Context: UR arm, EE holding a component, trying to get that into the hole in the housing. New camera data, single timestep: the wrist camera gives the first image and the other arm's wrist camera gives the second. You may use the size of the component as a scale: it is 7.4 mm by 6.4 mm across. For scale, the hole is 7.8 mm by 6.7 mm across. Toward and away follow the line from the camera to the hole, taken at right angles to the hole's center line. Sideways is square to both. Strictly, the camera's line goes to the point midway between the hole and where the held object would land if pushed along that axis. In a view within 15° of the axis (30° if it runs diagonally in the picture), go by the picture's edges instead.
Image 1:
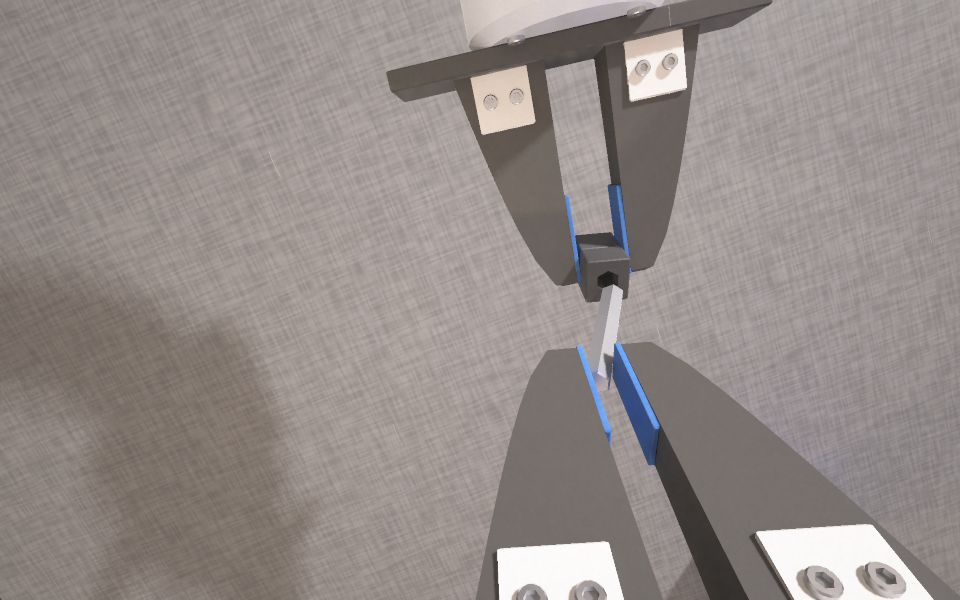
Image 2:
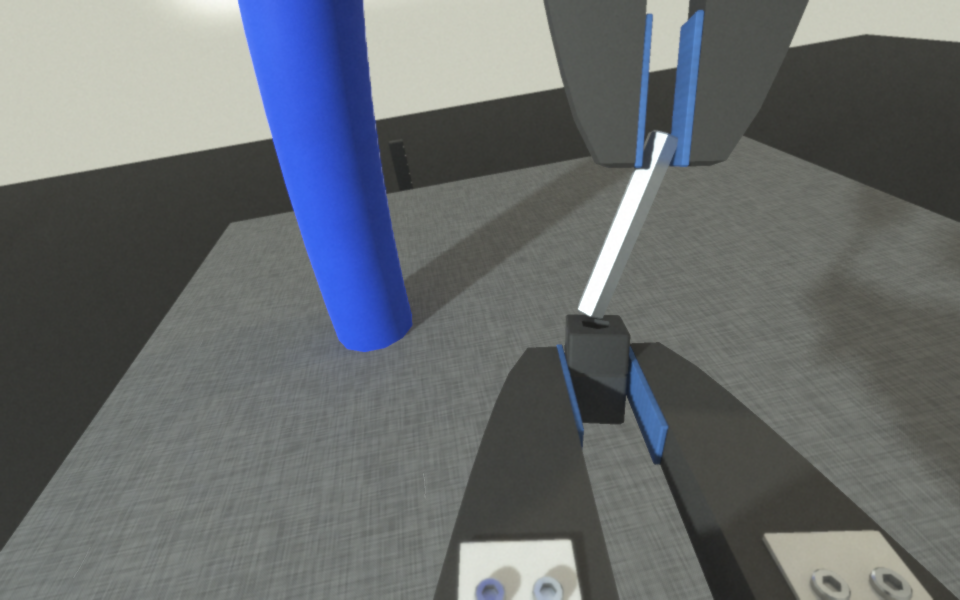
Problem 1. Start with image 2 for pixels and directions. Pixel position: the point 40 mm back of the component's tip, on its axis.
(654, 158)

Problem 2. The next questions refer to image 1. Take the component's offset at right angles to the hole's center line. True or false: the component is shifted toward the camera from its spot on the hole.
False

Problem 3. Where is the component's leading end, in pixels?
(612, 293)

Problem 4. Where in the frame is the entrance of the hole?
(607, 281)

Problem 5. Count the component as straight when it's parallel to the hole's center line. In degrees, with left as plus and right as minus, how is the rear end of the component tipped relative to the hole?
+17.7°

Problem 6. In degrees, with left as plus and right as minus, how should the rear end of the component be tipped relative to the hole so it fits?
-17.7°

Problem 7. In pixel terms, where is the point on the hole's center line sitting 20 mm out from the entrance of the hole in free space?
(625, 312)

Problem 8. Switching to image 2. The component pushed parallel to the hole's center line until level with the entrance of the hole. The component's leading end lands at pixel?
(589, 318)

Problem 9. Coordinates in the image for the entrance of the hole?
(596, 323)

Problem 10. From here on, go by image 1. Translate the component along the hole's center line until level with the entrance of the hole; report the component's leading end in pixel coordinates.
(611, 291)

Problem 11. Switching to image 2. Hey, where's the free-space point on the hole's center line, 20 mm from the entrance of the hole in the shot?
(600, 244)

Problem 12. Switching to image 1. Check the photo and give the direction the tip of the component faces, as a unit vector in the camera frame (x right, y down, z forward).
[0.32, -0.51, 0.80]

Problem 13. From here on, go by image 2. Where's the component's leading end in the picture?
(589, 313)

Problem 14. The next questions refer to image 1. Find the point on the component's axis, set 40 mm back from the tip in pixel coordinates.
(598, 369)

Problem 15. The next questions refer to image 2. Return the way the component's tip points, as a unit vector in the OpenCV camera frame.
[-0.31, 0.90, 0.30]

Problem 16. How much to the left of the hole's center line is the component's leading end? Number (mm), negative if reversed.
2
